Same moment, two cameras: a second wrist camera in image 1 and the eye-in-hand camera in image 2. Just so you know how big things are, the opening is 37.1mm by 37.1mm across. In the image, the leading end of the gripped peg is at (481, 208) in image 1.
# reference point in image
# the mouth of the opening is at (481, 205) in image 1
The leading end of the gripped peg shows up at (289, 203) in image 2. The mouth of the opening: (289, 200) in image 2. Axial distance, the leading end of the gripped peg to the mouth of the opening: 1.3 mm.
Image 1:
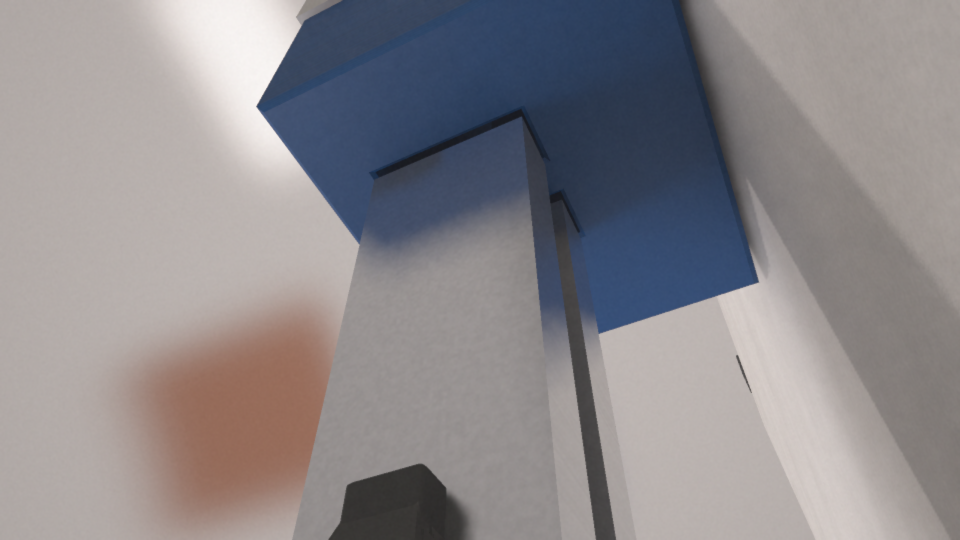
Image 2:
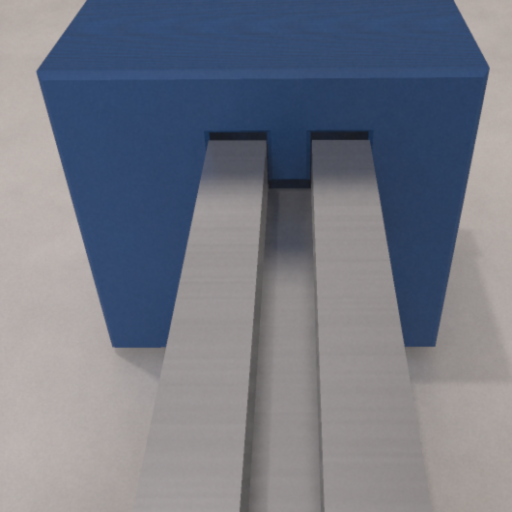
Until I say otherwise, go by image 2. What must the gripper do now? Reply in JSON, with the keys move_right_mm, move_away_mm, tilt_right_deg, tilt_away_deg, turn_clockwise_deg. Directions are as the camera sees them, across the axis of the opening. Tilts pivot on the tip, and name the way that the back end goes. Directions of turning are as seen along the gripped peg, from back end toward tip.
{"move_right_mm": -0.1, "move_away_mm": -0.1, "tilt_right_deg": 0, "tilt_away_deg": 0, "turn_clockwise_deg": 0}
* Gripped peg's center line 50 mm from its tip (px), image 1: (480, 364)
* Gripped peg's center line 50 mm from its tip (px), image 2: (287, 356)
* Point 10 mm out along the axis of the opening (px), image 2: (289, 224)
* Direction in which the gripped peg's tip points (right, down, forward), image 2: [0.01, -0.65, 0.76]
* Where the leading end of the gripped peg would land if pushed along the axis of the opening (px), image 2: (289, 200)
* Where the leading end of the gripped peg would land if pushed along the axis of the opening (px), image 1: (481, 205)
